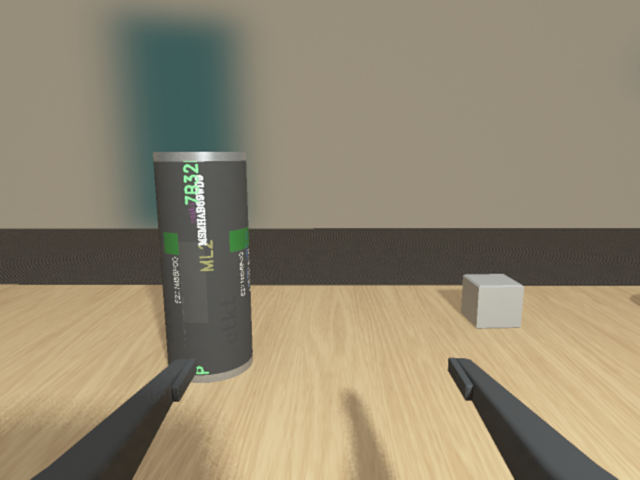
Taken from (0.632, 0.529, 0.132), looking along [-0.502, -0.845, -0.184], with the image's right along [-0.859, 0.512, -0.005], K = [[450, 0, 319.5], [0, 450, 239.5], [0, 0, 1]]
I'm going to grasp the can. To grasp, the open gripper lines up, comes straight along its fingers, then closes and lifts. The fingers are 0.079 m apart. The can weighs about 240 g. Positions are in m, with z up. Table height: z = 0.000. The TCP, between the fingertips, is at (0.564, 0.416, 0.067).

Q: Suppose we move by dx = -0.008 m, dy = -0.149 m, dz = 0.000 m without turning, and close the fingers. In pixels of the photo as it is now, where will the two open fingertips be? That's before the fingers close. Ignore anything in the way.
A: (141, 265) and (271, 265)

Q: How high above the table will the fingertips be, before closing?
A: 0.067 m

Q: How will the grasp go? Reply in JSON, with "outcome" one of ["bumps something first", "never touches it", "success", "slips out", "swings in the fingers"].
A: {"outcome": "success"}

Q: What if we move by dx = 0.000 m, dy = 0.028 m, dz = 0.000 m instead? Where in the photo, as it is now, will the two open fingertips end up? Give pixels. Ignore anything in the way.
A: (226, 406) and (527, 405)

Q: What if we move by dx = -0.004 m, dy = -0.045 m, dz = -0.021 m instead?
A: (178, 367) and (370, 367)
